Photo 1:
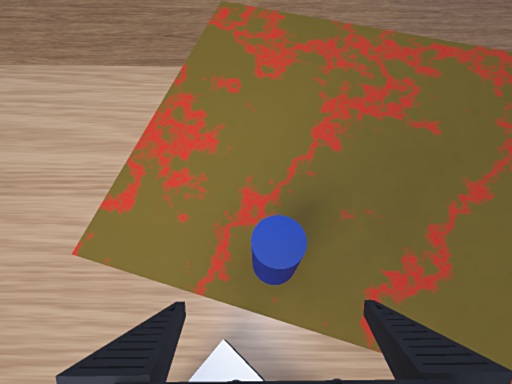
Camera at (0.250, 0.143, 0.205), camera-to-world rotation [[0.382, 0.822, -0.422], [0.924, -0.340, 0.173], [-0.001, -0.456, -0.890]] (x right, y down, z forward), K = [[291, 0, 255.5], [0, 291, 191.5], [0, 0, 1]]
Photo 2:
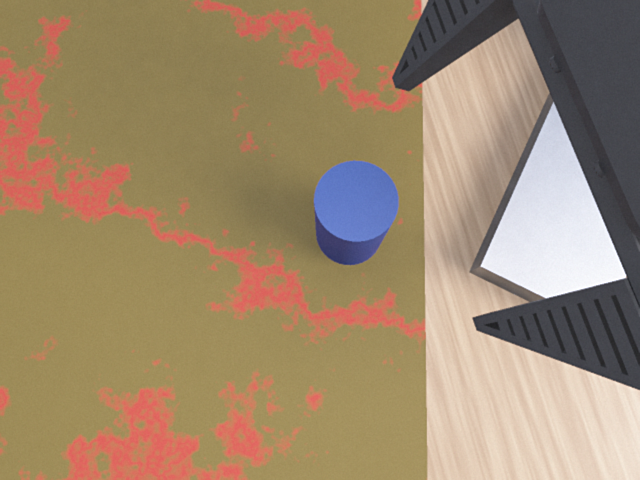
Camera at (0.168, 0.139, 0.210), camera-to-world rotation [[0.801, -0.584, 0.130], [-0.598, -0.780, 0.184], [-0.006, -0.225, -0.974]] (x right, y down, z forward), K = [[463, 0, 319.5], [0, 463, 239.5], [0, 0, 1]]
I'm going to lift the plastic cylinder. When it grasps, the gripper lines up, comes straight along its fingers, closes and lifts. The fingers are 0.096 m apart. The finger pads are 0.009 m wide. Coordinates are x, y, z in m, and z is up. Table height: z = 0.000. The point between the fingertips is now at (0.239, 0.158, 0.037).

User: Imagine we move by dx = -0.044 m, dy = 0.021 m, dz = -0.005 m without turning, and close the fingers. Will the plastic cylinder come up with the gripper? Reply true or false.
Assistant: true

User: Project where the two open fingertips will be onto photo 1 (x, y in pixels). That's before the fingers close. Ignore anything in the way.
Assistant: (199, 226) and (351, 225)

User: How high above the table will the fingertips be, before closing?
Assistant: 0.031 m
